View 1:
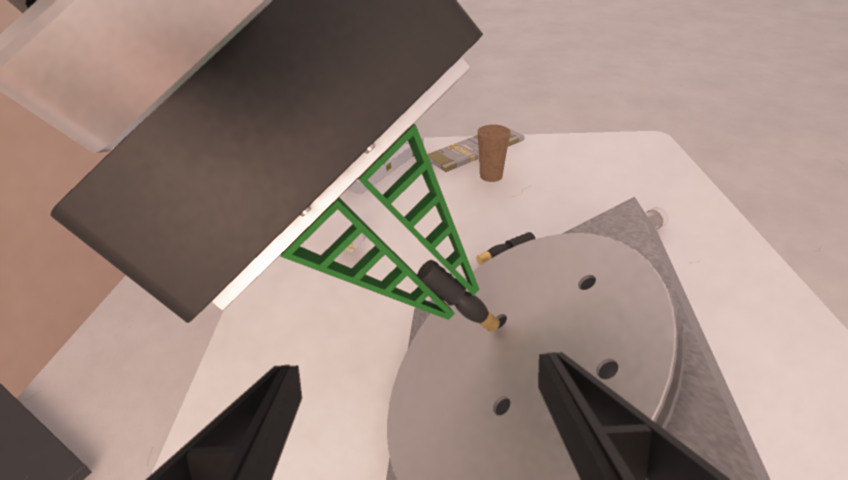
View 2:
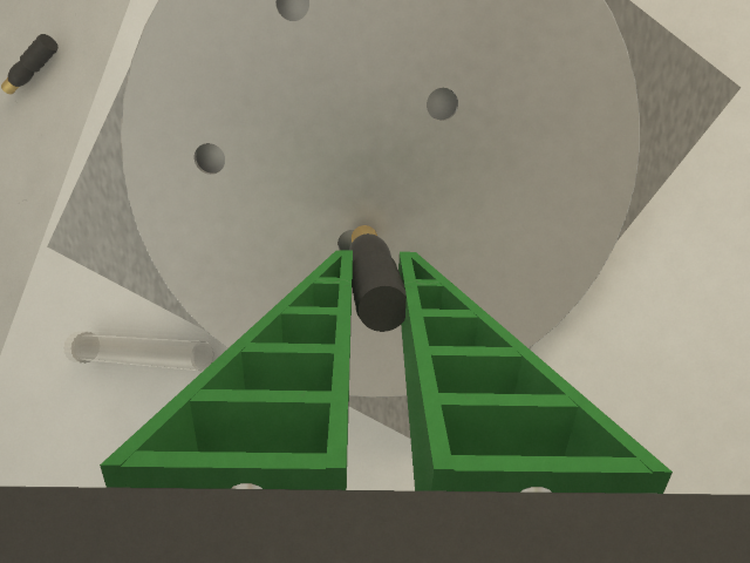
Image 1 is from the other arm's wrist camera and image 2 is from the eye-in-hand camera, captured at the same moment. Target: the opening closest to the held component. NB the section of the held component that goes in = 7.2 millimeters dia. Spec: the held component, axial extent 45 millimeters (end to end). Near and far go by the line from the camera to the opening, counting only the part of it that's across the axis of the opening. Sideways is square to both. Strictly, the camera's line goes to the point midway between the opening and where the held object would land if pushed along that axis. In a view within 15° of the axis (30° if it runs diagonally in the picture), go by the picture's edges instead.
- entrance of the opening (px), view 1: (499, 321)
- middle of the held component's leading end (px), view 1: (493, 325)
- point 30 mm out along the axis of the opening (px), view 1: (461, 282)
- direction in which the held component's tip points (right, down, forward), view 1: [0.69, 0.60, 0.40]
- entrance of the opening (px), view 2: (352, 243)
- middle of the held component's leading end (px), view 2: (364, 237)
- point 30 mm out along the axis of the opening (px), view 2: (350, 282)
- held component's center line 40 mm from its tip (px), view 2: (380, 298)
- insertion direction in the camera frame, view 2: [-0.02, -0.35, 0.94]
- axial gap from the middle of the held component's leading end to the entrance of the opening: 2.9 mm
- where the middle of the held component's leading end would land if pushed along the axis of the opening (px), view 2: (364, 234)
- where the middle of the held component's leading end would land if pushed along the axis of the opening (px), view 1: (497, 328)
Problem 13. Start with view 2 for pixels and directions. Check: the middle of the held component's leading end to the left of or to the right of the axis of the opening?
right
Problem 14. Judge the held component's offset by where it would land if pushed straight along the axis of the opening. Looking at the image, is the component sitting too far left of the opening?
No
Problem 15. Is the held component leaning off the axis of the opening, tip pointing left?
yes
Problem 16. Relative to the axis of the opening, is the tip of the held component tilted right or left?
left
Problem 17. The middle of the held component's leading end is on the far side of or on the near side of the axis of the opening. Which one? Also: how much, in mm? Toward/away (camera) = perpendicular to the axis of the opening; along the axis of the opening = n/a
near side, 2.8 mm
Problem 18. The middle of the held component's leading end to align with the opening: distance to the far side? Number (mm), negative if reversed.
+2.8
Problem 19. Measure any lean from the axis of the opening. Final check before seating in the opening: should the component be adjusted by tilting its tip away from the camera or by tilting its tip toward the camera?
It should be adjusted by tilting its tip 2° away from the camera.
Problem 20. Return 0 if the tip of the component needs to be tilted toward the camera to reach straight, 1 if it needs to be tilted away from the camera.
1
